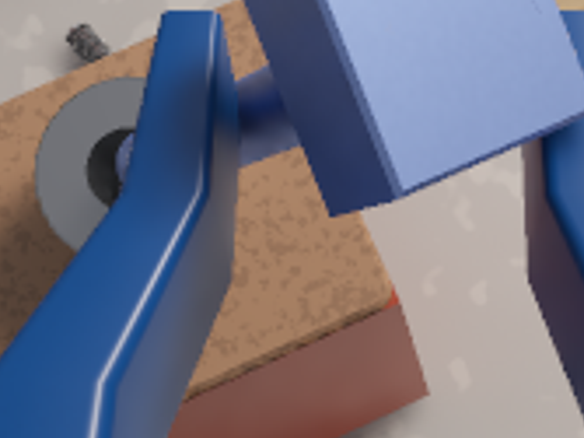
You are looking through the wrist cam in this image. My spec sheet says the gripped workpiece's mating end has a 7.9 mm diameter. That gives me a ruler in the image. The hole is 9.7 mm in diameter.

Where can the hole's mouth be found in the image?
[128, 169]

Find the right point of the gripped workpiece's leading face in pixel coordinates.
[173, 167]

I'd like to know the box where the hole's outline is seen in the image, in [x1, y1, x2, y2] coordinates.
[86, 127, 171, 211]

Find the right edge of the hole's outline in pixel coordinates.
[171, 169]

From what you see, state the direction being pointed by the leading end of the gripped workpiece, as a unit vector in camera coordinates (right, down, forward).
[-0.48, 0.15, 0.86]

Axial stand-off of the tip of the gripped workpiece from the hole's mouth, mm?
Unclear when looking along the axis: about 0 to 10 mm. A look from the side would help.

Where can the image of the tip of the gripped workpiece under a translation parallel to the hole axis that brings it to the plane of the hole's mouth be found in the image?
[152, 169]

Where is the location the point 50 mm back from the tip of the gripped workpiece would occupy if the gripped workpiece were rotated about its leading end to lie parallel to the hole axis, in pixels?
[37, 70]

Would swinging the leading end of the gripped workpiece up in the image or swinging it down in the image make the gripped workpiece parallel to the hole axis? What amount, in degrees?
Up, 1°

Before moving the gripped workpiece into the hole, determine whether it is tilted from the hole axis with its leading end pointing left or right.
Left

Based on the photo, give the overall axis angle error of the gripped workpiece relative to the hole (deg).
29°

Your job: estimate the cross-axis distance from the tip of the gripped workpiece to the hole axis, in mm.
2.7 mm
